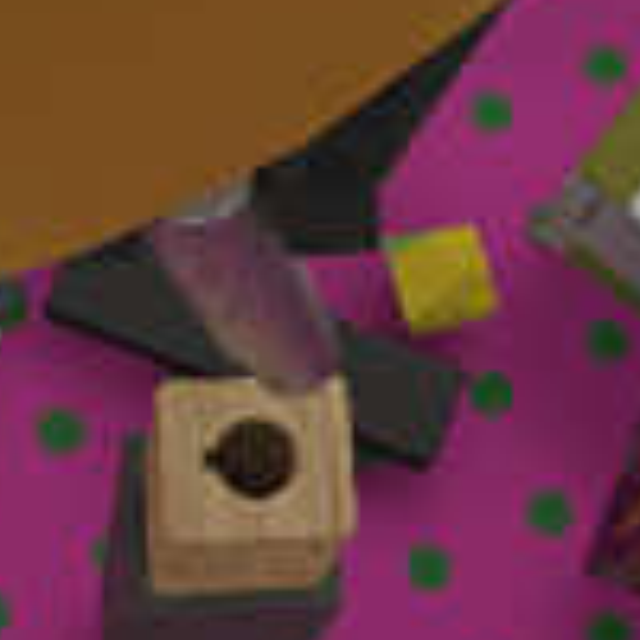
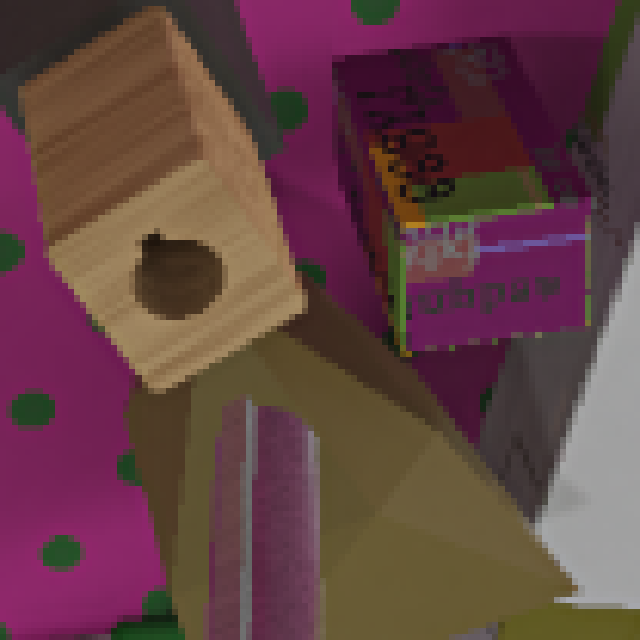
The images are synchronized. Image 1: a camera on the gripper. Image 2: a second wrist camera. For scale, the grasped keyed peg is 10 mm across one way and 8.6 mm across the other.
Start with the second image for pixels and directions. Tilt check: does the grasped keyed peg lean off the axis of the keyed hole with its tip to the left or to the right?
right
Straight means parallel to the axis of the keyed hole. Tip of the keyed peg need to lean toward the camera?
Yes
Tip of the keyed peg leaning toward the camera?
No
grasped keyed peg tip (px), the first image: (293, 355)
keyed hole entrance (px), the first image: (256, 458)
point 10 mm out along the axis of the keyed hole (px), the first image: (265, 435)
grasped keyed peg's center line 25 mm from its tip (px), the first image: (267, 305)
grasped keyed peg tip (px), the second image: (266, 450)
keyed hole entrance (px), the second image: (178, 279)
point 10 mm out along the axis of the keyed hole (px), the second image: (193, 339)
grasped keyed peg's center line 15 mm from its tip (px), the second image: (265, 546)
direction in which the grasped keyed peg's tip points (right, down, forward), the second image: [0.05, -0.50, 0.86]
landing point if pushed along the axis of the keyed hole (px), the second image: (216, 269)
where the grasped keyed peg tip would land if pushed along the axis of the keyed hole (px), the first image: (265, 425)
